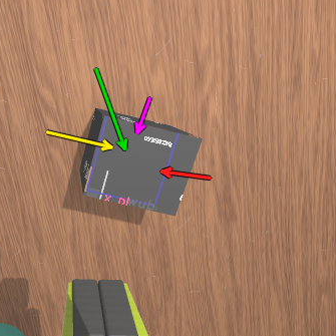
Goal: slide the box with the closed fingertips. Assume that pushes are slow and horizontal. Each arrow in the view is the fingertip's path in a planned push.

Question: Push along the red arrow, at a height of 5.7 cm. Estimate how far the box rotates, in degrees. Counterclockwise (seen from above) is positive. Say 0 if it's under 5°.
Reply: 0
